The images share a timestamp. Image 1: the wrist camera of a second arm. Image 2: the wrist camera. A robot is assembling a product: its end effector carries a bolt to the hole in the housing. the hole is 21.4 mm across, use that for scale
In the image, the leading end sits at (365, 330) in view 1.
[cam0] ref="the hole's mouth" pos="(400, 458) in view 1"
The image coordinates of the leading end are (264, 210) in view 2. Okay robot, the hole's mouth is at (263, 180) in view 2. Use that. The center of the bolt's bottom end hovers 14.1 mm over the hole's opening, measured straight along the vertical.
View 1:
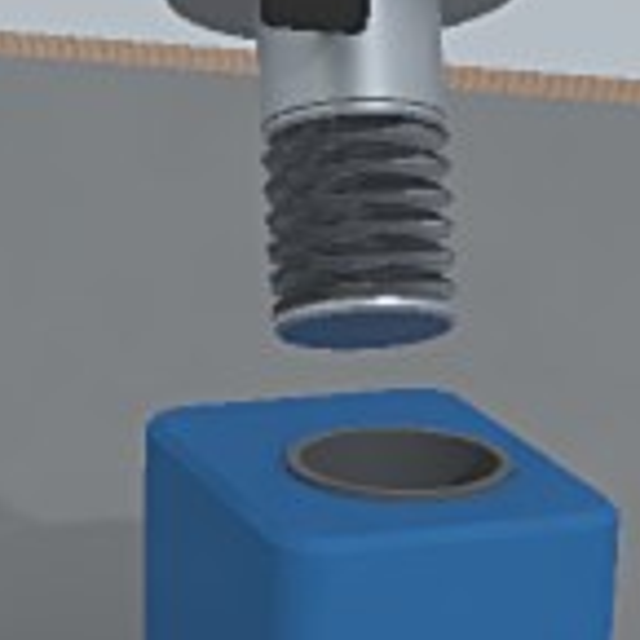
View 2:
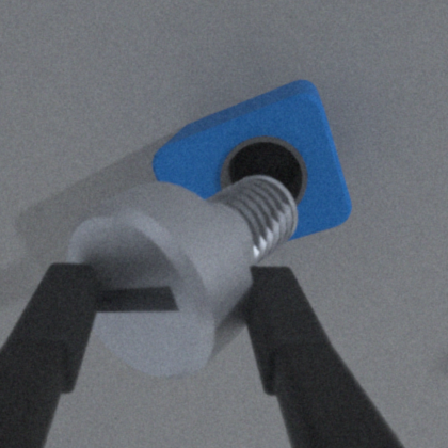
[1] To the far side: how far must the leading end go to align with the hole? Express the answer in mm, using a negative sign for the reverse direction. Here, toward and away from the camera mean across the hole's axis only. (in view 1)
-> 1.5
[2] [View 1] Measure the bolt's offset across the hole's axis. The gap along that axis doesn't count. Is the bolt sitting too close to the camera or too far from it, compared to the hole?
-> Too close
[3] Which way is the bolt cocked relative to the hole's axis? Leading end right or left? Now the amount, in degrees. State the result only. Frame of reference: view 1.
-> right, 5 degrees
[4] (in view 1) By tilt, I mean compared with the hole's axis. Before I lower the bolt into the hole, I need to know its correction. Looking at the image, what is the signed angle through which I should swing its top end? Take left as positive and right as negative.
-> -5°
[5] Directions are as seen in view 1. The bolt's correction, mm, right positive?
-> 4.0 mm
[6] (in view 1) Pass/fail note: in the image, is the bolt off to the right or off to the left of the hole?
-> Off to the left
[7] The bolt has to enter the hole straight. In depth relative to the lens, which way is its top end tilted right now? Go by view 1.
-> Away from the lens
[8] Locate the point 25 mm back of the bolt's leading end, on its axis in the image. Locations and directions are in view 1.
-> (351, 93)
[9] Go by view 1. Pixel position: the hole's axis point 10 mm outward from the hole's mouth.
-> (403, 367)
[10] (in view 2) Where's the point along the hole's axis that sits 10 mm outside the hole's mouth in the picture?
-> (261, 190)
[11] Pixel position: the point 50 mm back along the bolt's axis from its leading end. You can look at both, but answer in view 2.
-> (130, 298)
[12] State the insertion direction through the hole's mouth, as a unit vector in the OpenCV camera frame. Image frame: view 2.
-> [0.20, -0.43, 0.88]
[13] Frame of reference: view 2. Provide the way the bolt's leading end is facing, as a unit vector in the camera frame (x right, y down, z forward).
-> [0.62, -0.42, 0.66]
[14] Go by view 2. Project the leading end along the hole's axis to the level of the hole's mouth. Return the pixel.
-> (267, 194)
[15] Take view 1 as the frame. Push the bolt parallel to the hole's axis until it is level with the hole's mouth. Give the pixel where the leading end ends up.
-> (361, 461)
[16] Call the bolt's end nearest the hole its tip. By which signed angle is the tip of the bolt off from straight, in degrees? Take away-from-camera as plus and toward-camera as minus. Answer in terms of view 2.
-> -9°
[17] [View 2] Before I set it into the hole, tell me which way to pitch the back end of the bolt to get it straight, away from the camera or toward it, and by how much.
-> Toward the camera by 9°
